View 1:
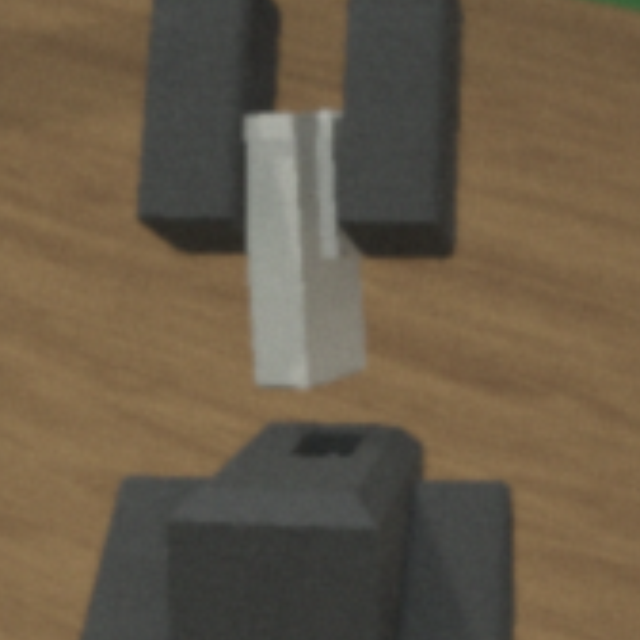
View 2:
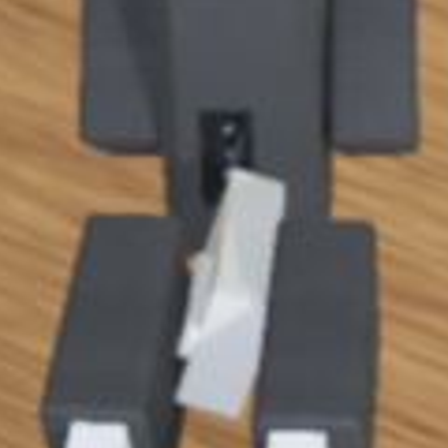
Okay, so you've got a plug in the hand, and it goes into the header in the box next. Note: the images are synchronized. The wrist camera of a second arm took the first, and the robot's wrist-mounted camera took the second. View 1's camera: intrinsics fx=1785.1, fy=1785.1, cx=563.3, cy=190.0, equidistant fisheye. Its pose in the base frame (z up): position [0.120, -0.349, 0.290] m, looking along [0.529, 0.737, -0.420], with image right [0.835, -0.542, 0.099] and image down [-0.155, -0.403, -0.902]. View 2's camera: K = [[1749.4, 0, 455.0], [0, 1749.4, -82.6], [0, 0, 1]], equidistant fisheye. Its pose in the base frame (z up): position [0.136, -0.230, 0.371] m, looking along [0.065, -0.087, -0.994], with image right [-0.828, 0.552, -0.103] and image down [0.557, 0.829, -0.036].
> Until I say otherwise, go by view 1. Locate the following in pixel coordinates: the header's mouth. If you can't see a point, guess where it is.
(328, 444)

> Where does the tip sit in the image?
(312, 379)

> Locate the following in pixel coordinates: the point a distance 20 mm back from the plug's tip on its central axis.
(300, 147)

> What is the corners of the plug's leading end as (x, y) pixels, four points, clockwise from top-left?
(256, 388), (316, 370), (365, 371), (308, 389)

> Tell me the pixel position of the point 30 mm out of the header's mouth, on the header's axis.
(330, 87)

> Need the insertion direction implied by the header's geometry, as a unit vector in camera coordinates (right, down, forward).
[-0.02, 1.00, 0.05]

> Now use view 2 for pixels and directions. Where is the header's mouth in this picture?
(227, 159)

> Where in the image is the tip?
(243, 220)

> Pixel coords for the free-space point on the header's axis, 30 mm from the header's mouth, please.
(180, 330)

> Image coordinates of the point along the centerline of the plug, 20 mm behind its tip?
(228, 337)

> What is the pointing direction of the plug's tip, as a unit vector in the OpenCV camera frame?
[-0.04, -0.35, 0.94]

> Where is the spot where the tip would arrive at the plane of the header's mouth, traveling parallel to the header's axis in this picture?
(249, 195)

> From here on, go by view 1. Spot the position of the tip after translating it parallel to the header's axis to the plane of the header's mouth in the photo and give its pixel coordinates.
(312, 435)

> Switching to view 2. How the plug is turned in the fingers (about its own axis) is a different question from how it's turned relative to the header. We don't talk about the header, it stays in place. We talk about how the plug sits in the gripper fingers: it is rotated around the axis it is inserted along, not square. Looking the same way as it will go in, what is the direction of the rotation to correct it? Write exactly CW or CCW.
CCW

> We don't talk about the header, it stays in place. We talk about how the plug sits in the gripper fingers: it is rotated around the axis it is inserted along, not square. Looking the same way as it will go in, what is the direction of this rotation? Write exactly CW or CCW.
CW

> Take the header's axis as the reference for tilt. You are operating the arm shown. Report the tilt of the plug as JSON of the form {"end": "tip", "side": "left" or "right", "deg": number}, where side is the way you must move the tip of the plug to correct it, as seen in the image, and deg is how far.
{"end": "tip", "side": "right", "deg": 3}

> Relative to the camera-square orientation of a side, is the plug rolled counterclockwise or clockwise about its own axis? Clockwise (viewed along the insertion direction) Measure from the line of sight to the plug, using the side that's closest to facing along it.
Clockwise

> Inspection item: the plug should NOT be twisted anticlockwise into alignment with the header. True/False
False

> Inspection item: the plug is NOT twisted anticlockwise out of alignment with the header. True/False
True

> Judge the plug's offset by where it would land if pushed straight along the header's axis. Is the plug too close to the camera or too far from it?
Too far

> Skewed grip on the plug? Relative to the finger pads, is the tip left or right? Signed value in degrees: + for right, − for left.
-3
